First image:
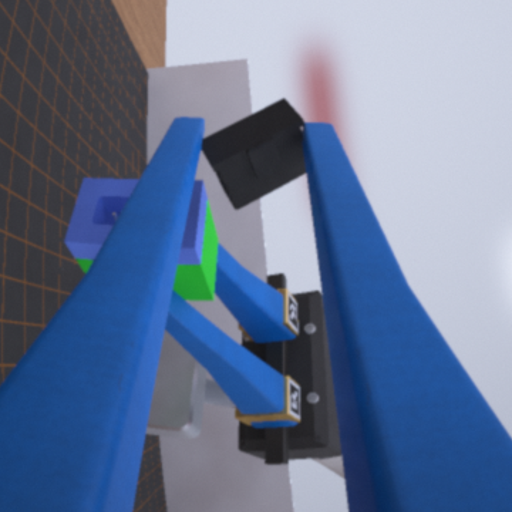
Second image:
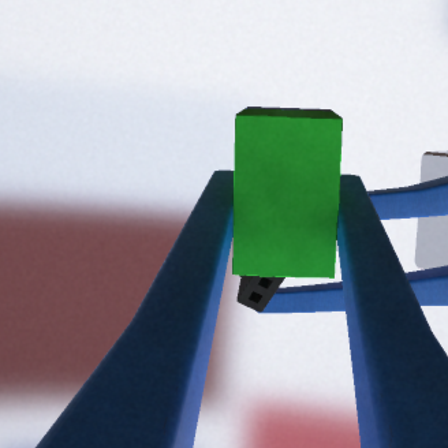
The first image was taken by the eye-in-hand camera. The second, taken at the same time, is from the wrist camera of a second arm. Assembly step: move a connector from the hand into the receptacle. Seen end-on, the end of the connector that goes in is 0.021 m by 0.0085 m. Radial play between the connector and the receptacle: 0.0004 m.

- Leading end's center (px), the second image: (265, 282)

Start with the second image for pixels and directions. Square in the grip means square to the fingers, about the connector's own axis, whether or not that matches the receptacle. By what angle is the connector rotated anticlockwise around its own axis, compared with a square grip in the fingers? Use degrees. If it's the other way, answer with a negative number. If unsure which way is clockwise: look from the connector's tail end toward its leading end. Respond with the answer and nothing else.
27
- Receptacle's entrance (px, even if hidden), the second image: (287, 172)
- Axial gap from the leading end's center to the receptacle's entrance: 6.2 mm

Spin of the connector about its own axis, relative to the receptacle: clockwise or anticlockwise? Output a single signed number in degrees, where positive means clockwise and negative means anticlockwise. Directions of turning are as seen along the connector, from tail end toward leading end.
-27
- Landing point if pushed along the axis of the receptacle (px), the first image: (268, 194)

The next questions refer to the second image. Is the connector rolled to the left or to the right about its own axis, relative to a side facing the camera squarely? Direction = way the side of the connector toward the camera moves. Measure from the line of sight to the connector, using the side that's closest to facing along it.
Right
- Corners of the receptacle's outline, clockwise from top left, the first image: (98, 195), (177, 197), (173, 227), (91, 223)
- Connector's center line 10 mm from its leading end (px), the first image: (257, 154)

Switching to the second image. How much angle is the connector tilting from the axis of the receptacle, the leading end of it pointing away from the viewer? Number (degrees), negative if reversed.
8

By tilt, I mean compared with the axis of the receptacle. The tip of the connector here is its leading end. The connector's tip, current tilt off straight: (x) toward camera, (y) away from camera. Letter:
y

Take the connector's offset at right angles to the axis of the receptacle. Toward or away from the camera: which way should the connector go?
Toward the camera

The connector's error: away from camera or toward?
Away from the camera.
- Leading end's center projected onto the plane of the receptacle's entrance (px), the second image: (264, 291)
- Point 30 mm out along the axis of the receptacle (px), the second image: (287, 155)
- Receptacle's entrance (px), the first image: (134, 211)
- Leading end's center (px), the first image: (267, 180)
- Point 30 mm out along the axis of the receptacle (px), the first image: (101, 130)

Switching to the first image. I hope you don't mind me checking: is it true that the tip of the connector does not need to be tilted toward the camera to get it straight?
Yes

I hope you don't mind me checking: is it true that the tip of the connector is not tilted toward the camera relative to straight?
No
